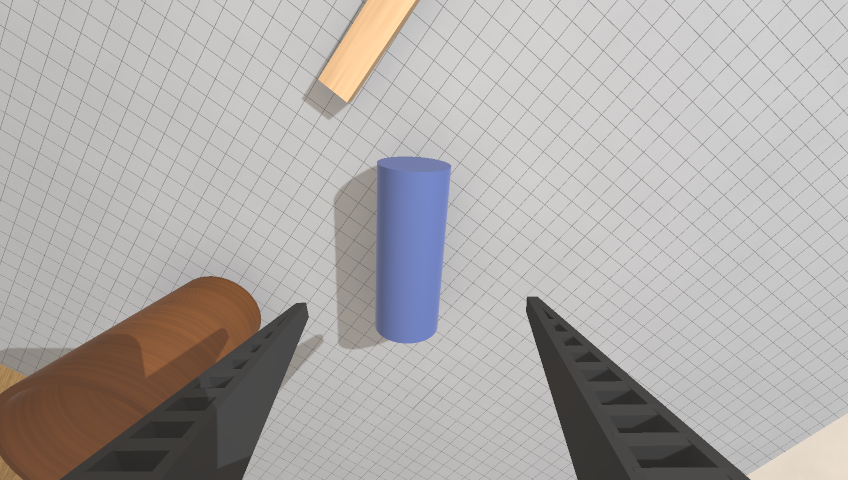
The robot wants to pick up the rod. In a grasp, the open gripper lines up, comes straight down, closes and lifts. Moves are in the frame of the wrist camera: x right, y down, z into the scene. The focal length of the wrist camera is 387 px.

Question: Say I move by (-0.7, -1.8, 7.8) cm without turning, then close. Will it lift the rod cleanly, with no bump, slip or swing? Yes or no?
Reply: Yes

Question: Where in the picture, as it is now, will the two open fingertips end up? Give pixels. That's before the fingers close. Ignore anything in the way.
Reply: (337, 252) and (475, 247)

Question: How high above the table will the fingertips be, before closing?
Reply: 2.1 cm
